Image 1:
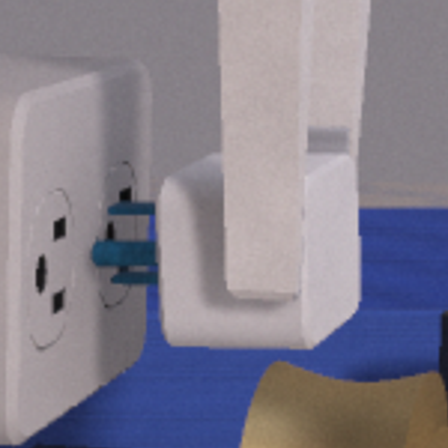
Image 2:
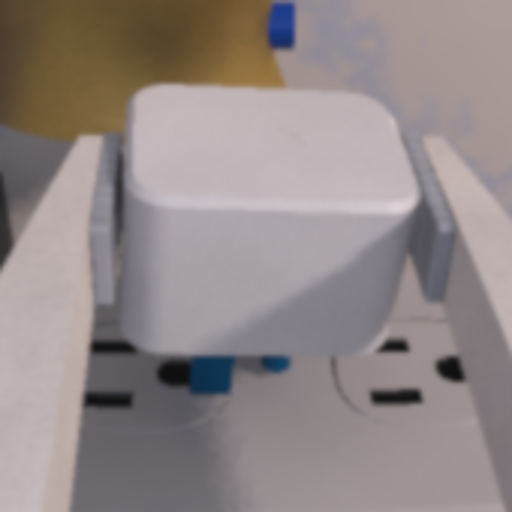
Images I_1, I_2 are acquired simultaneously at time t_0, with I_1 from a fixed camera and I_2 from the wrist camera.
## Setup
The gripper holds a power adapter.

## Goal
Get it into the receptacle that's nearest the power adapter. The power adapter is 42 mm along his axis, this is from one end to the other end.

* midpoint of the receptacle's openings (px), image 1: (117, 235)
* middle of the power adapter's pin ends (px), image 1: (105, 247)
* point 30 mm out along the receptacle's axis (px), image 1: (276, 244)
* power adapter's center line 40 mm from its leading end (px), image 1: (320, 249)
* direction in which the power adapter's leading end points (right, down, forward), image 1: [-0.93, -0.02, 0.36]
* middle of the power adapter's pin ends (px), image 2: (238, 364)
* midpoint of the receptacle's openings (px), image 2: (140, 372)
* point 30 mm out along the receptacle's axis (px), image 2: (134, 216)
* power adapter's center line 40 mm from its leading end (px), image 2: (267, 153)
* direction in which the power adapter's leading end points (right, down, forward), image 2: [-0.07, 0.83, 0.56]
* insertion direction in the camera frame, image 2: [0.00, 0.86, 0.51]
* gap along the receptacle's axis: 2 mm
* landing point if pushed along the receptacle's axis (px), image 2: (238, 372)
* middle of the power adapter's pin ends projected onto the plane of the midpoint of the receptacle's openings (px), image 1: (96, 247)

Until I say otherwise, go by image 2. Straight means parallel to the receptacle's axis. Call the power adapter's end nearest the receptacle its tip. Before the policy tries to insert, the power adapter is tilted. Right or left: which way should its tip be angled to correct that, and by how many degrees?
Right, 4 degrees

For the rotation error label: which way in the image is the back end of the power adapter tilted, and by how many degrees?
Right, 4°

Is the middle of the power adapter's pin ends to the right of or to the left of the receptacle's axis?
right

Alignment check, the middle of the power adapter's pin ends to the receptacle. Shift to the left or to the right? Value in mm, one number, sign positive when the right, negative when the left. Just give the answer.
-16

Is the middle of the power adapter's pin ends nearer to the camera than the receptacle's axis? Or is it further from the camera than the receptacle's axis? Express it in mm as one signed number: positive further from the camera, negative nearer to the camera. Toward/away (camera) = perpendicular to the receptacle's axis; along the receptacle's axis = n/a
0

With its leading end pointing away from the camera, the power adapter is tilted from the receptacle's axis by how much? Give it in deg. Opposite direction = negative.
3

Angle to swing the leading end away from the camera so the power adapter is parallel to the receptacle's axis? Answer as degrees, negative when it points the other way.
-3
